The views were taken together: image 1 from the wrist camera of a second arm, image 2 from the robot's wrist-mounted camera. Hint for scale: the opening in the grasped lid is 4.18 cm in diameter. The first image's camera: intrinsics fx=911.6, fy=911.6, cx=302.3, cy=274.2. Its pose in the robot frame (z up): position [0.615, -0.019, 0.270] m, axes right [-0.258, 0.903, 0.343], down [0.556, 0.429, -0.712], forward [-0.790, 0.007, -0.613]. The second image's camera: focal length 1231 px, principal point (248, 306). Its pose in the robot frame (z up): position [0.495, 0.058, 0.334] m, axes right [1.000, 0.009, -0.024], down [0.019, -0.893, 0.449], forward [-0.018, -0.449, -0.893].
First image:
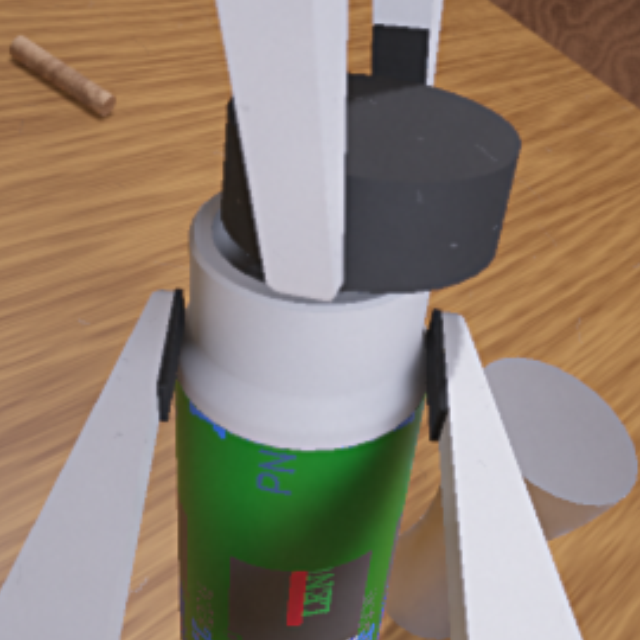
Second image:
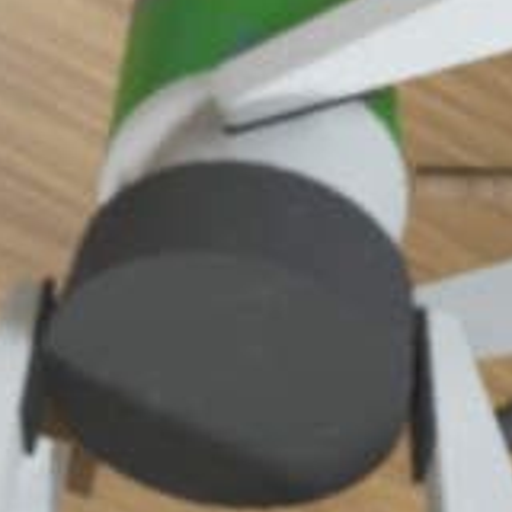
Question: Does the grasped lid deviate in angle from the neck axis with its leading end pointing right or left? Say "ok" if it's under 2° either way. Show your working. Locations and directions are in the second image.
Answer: Leading end at (242, 296)
10 mm back along its center line: (231, 350)
If it were straight, that would be at (240, 351)
The difference has a component of 8.8 px left
At about 7.97 px/mm, that's 8.8 / 7.97 = 1.1 mm
Its back end leans asin(1.1 / 10) = 6° that way, so its leading end points right
So: right
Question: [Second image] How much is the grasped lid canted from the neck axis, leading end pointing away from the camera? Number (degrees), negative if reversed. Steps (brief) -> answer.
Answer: If it were straight, the grasped lid would be seen about 43° from end-on
It's seen about 43° from end-on
Its back end leans 43 - 43 = 0°
So: 0
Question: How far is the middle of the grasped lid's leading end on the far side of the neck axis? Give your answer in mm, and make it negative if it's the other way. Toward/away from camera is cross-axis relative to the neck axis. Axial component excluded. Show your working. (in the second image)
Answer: The second image: leading end at (242, 296), neck at (248, 319)
The first image: leading end at (358, 222), neck at (313, 231)
Let g be the gap along the axis, d the offset away from the second image's camera, and s the offset to the right in the second image
s ≈ -0.9 mm
In the second image it looks -3.0 mm out along the axis: 0.7 g + 0.72 d = -3.0
In the first image it looks 7.2 mm across the axis (right is positive): -0.97 d - 0.23 s = 7.2
Solving: g = 3.1 mm, d = -7.2 mm
So: -7.2
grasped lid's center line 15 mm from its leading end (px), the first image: (371, 135)
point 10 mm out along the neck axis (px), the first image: (318, 178)
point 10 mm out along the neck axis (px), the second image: (246, 372)
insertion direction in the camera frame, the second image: [0.03, -0.69, 0.72]
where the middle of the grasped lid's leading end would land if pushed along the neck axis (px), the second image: (243, 281)
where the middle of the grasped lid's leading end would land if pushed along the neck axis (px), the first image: (356, 237)
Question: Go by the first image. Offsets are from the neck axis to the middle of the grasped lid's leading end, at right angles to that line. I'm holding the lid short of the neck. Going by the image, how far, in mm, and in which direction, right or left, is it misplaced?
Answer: 7.2 mm, right
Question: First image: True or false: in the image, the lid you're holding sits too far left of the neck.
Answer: False
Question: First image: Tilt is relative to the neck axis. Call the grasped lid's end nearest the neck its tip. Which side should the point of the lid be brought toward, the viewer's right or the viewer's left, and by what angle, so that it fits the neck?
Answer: The viewer's right, 2°
